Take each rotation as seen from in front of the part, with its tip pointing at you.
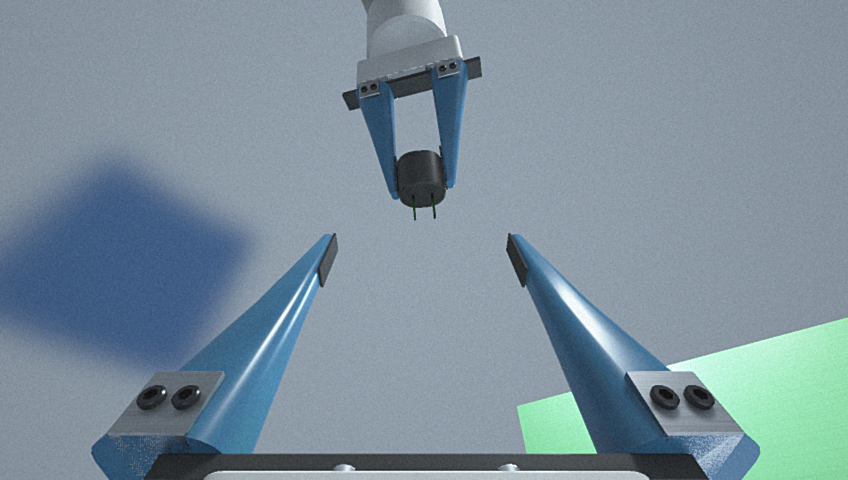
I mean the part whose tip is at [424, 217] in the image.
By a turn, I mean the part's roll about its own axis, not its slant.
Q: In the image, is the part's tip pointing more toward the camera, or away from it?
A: Toward
